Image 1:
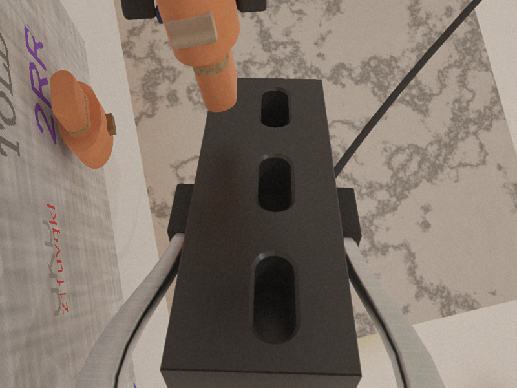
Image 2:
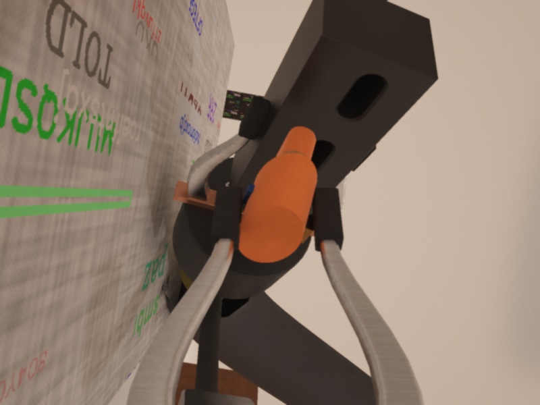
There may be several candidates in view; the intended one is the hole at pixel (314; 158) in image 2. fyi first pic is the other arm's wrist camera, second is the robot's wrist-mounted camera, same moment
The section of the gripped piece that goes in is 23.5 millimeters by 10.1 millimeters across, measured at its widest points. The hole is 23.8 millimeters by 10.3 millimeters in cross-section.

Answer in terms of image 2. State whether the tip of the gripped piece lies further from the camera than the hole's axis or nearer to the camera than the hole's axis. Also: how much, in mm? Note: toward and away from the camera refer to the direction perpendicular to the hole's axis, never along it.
27 mm nearer
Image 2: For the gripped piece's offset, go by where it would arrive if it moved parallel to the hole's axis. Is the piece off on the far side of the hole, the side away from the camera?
No
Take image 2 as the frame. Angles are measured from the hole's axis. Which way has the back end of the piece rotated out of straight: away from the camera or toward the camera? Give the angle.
Toward the camera, 5°
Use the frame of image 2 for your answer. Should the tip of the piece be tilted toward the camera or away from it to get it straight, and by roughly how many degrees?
Toward the camera, 5°
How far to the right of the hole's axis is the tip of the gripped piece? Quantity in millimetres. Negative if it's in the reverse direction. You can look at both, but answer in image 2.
-8
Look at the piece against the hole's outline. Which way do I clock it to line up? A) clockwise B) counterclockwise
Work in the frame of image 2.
A
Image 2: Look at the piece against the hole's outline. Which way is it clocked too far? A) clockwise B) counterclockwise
B
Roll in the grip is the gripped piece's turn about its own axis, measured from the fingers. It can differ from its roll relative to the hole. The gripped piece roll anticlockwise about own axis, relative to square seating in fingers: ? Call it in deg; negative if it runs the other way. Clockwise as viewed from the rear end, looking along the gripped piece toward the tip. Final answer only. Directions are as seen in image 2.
-19
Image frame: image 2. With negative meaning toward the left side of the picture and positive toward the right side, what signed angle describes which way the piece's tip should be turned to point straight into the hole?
-9°
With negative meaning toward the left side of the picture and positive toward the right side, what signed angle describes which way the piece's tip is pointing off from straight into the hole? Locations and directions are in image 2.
+9°
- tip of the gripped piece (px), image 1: (222, 91)
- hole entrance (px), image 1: (274, 180)
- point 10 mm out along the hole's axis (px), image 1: (276, 156)
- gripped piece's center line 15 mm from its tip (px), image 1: (210, 47)
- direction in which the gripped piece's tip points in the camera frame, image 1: [0.17, 0.69, 0.70]
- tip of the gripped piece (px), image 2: (295, 147)
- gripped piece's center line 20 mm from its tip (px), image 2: (283, 188)
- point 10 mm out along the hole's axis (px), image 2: (313, 176)
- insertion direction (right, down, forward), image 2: [0.10, -0.85, 0.52]
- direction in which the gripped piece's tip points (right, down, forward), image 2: [0.25, -0.78, 0.58]
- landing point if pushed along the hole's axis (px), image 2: (298, 113)
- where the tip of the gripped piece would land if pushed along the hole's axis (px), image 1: (224, 133)
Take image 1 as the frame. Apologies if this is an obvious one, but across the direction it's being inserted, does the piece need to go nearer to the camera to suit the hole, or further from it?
nearer
